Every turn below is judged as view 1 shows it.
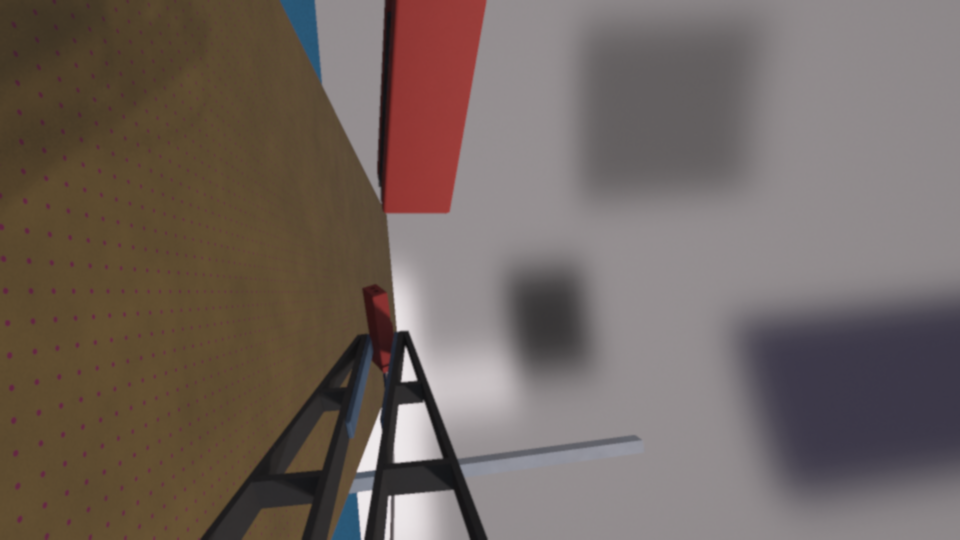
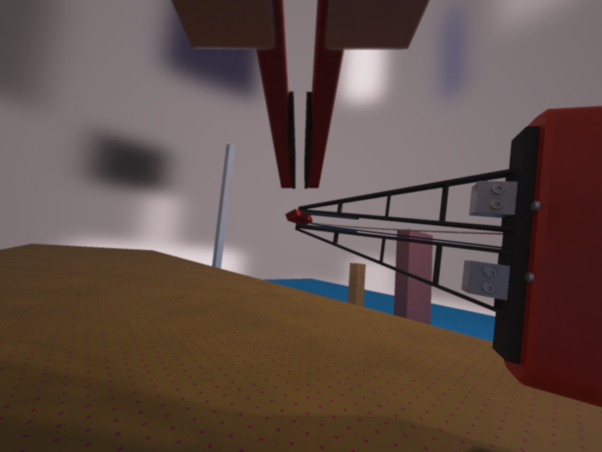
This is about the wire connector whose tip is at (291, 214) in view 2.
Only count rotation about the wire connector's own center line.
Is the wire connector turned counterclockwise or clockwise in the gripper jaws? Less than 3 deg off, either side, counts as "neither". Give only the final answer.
Counterclockwise
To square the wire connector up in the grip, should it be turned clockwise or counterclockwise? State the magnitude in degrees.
Clockwise, 31.8 deg
